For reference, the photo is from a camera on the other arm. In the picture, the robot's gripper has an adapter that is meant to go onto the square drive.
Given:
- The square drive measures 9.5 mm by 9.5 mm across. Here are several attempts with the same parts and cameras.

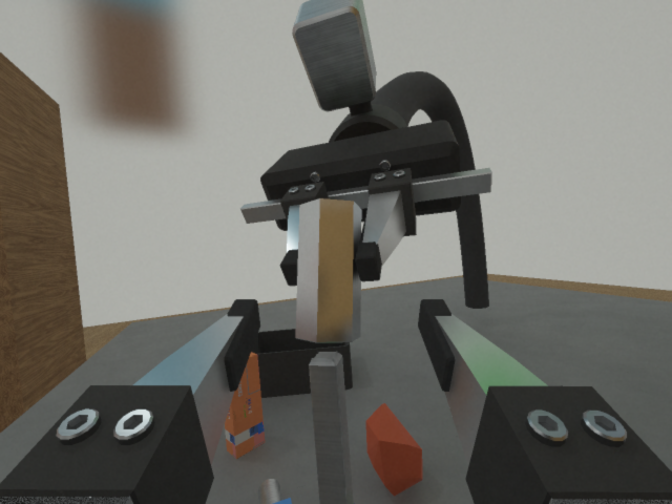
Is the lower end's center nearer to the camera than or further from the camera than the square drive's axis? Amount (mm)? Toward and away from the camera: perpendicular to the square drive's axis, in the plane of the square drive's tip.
0.4 mm further

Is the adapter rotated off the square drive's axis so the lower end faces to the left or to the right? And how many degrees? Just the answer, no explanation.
5.7 degrees left

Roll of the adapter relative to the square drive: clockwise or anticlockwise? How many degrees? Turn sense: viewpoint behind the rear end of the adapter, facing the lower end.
26.1 degrees anticlockwise

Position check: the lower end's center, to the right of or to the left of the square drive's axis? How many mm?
1.5 mm right
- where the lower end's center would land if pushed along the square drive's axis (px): x=330, y=353
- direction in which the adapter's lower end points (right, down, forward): [-0.02, 0.99, -0.12]

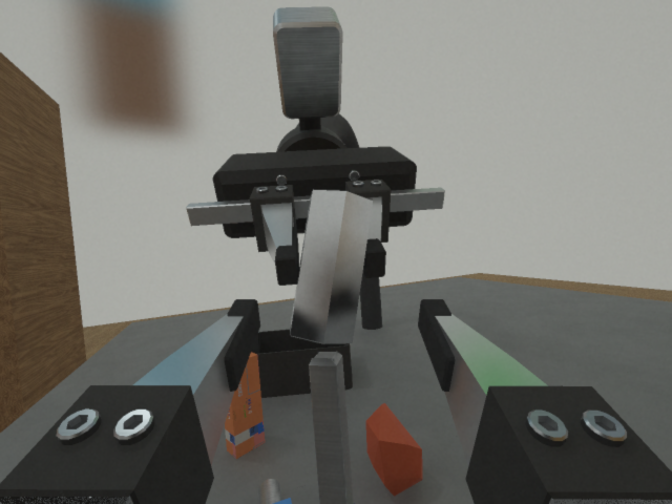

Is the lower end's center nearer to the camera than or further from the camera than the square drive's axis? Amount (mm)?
4.2 mm nearer

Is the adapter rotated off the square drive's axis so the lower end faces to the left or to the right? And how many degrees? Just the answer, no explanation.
13.2 degrees left

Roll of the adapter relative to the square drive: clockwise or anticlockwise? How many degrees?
7.8 degrees clockwise

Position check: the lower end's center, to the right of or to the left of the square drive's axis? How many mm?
1.4 mm left
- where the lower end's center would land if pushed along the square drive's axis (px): x=321, y=359
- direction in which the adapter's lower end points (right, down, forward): [-0.15, 0.99, -0.07]

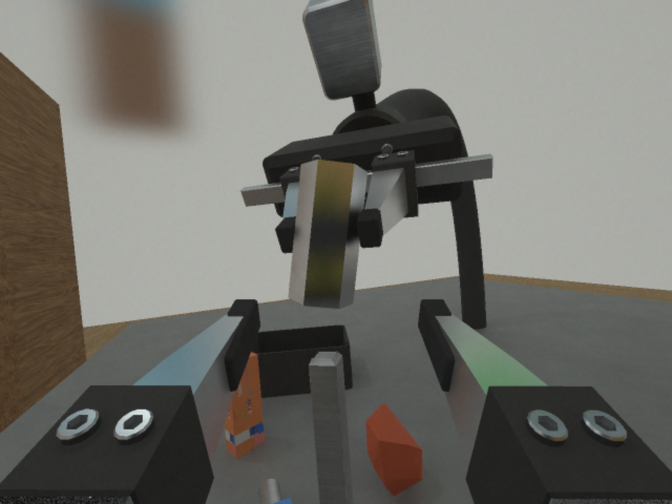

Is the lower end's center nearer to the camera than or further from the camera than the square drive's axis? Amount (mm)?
2.4 mm further

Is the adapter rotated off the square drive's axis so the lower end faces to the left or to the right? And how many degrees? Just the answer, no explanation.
10.3 degrees left

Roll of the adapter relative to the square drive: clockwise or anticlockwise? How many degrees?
17.2 degrees anticlockwise

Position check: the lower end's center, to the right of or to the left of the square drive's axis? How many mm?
0.2 mm left
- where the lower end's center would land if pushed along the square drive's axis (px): x=324, y=352
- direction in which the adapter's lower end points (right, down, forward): [-0.10, 0.99, 0.05]

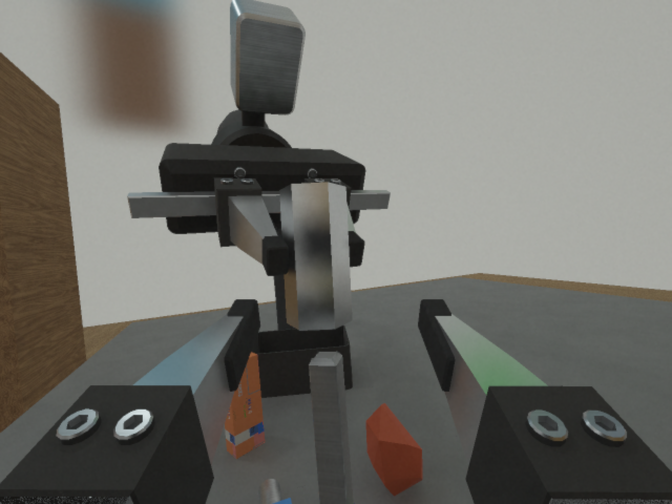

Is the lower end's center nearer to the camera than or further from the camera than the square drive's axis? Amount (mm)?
1.3 mm further

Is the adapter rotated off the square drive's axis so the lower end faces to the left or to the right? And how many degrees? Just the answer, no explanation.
1.5 degrees left

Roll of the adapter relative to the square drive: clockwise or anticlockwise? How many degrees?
12.5 degrees anticlockwise

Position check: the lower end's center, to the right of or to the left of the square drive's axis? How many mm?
1.2 mm left
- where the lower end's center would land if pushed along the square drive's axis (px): x=321, y=353
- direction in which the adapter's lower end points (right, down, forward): [0.05, 1.00, 0.03]

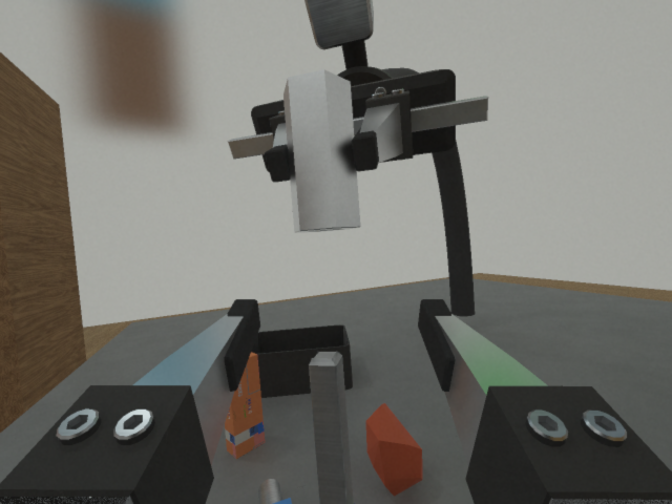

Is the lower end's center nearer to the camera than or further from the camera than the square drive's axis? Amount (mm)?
2.5 mm nearer

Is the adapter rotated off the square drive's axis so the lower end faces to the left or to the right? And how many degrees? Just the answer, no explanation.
0.0 degrees

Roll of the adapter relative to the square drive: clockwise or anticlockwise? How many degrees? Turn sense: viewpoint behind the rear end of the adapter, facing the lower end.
0.0 degrees

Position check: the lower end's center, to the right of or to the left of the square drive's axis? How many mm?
3.5 mm right
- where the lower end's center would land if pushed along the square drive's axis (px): x=336, y=356
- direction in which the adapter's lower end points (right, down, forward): [0.08, 1.00, 0.04]

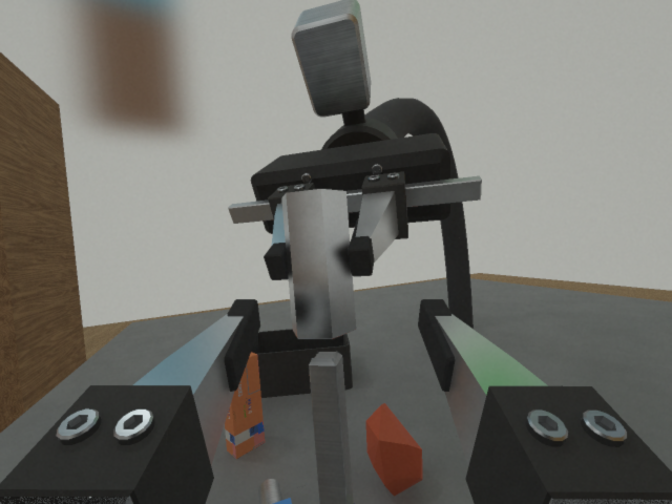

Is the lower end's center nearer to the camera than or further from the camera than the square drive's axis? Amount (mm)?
0.0 mm

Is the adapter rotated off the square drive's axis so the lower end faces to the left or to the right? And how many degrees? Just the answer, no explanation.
0.0 degrees

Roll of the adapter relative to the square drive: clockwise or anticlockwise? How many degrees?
0.0 degrees

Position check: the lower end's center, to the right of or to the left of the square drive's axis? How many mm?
0.0 mm
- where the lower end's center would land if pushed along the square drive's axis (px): x=325, y=354
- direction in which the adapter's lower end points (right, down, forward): [0.08, 1.00, 0.04]

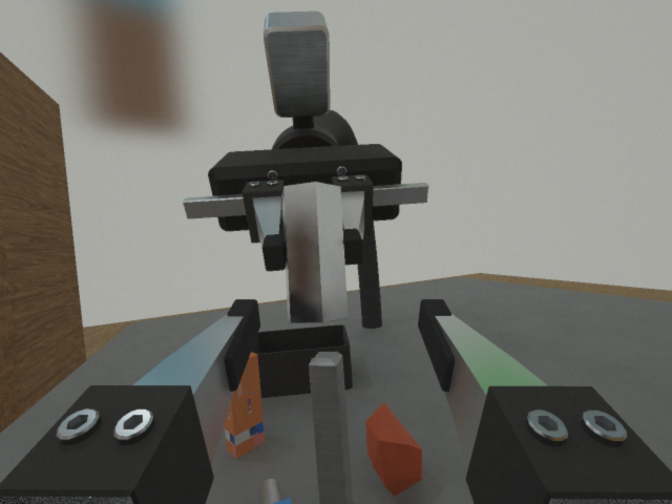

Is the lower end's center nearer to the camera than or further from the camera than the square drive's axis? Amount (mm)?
4.4 mm further

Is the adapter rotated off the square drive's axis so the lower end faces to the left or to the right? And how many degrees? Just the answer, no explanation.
1.5 degrees left

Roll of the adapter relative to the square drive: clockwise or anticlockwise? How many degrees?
2.7 degrees clockwise

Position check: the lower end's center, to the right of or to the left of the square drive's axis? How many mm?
1.9 mm left
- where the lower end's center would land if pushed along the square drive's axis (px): x=319, y=350
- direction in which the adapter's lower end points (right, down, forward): [0.06, 1.00, -0.06]

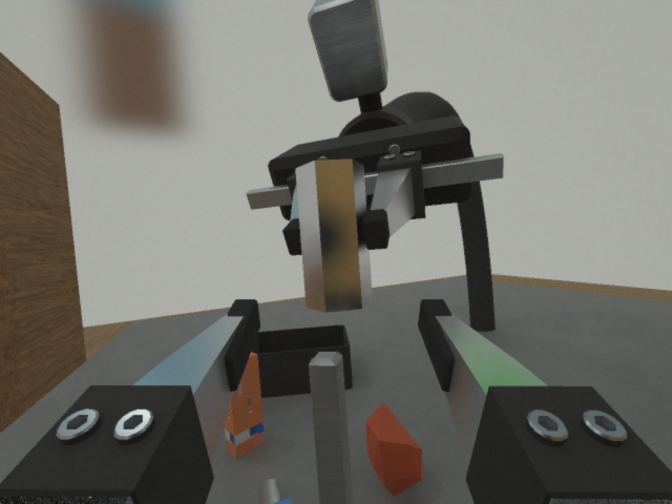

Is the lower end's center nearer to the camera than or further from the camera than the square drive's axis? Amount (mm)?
0.9 mm nearer

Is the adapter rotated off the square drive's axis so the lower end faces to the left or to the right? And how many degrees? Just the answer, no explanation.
0.2 degrees left

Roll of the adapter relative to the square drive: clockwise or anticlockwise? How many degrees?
20.9 degrees anticlockwise

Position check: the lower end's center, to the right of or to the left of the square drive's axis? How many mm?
6.0 mm right
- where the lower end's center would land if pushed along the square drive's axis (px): x=343, y=354
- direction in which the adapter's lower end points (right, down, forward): [0.07, 1.00, 0.06]
